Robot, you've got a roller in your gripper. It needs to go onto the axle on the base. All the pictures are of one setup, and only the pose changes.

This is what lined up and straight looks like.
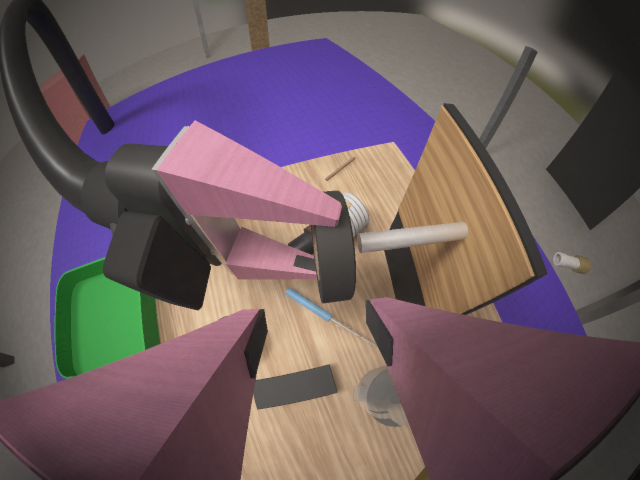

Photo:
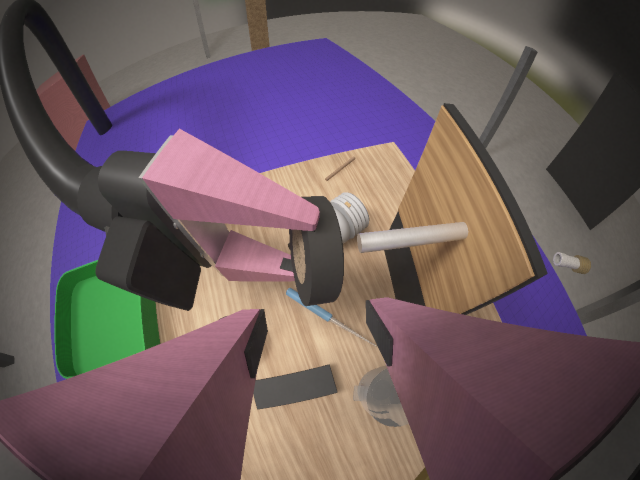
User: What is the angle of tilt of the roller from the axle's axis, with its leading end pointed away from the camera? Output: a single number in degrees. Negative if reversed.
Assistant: 11
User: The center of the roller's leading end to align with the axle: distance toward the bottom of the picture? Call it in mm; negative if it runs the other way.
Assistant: -1.0
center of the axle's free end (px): (359, 243)

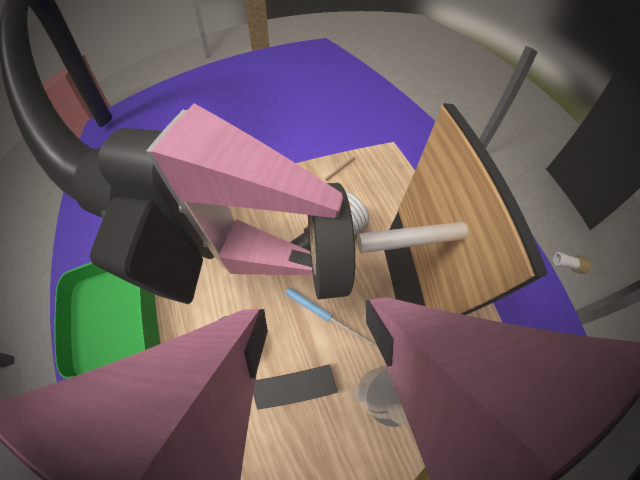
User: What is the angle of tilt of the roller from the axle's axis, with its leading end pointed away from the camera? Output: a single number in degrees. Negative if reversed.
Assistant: 2
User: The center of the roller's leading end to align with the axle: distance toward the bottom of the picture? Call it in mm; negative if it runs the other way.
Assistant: 2.6
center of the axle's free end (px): (359, 243)

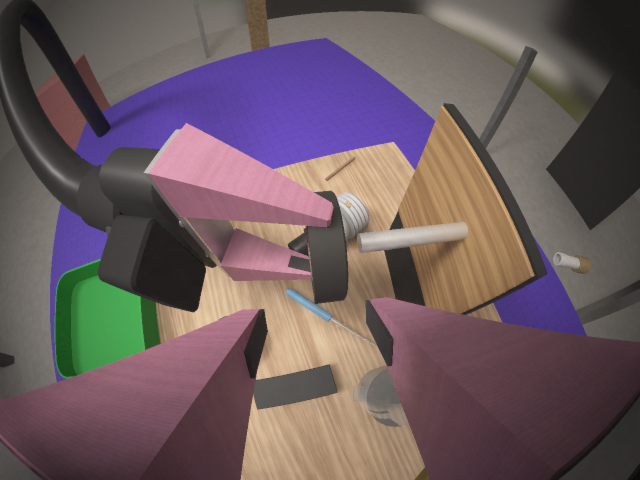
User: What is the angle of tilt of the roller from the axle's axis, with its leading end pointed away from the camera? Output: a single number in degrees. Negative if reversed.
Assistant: 0
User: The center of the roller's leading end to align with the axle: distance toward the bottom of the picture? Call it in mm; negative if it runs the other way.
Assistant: 0.2
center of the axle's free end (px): (359, 243)

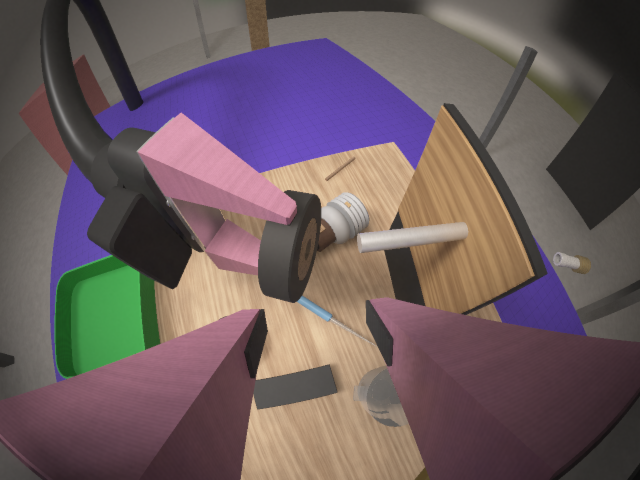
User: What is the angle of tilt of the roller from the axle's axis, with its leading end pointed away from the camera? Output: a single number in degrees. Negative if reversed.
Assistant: -13
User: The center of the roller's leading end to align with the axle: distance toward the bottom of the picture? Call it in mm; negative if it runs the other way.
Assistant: -0.2
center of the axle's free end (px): (359, 243)

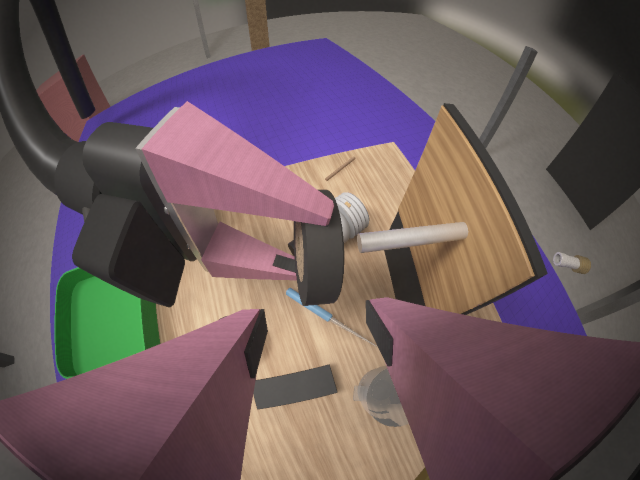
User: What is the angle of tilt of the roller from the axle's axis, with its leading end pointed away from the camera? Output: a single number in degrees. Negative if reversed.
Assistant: 7
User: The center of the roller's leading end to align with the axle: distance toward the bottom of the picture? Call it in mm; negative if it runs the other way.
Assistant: 0.1
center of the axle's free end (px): (359, 243)

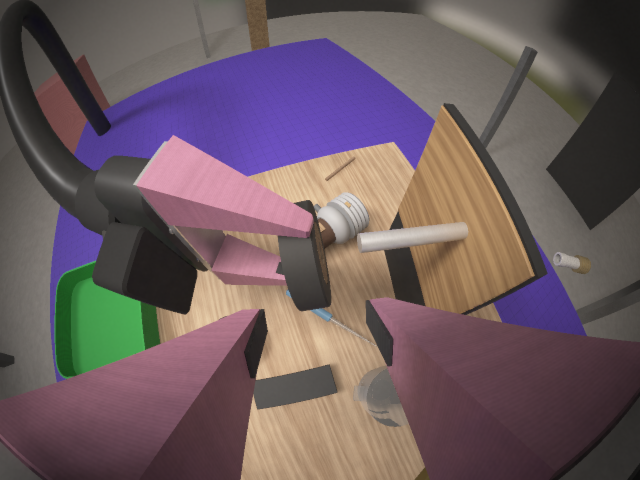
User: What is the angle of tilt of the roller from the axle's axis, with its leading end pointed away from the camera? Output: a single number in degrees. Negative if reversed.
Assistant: -9
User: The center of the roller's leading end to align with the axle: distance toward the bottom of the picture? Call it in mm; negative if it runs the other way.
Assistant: -2.5
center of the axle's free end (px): (359, 243)

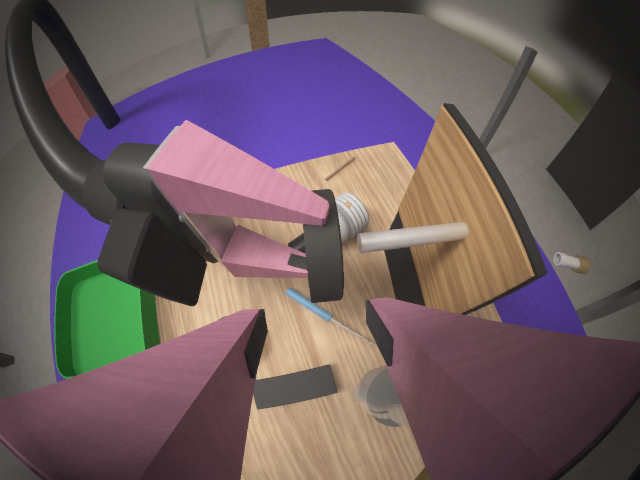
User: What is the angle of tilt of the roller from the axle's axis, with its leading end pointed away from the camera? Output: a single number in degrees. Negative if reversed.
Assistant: -2
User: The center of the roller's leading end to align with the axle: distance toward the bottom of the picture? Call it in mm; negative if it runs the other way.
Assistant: 0.7
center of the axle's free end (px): (359, 243)
